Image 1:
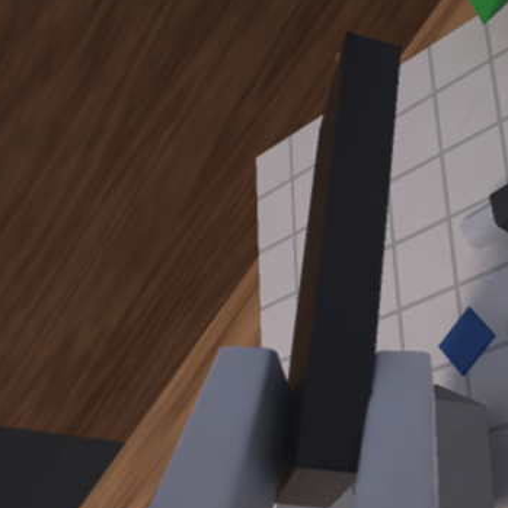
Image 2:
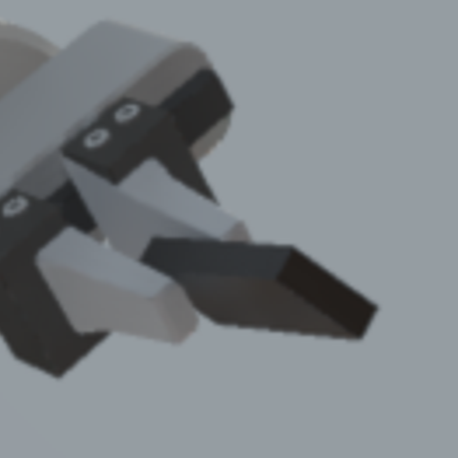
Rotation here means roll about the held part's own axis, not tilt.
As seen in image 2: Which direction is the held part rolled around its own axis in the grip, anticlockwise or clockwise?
anticlockwise

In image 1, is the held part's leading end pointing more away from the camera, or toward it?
away

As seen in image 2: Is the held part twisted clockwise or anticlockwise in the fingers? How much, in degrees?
20 degrees anticlockwise

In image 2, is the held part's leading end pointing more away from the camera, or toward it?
toward

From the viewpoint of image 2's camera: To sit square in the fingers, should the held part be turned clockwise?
yes

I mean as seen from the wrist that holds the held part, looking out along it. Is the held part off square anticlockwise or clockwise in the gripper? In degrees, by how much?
20 degrees clockwise
